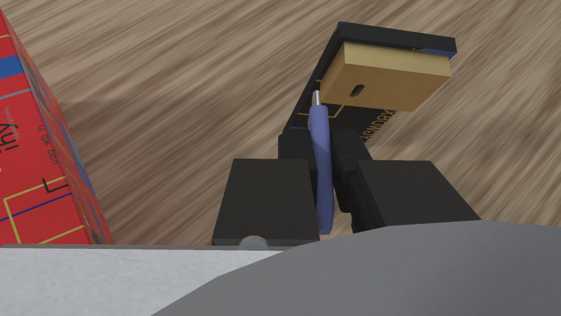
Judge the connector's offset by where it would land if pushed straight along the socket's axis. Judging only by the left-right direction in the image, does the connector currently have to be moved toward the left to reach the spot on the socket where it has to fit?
No
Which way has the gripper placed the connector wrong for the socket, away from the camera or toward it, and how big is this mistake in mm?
Toward the camera, 4.8 mm.
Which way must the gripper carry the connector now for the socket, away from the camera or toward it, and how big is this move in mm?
Away from the camera, 4.8 mm.
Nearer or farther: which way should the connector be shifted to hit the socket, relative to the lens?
Farther
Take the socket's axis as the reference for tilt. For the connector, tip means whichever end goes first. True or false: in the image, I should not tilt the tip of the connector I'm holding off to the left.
True
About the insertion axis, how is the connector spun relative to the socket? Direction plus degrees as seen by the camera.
CCW 11°
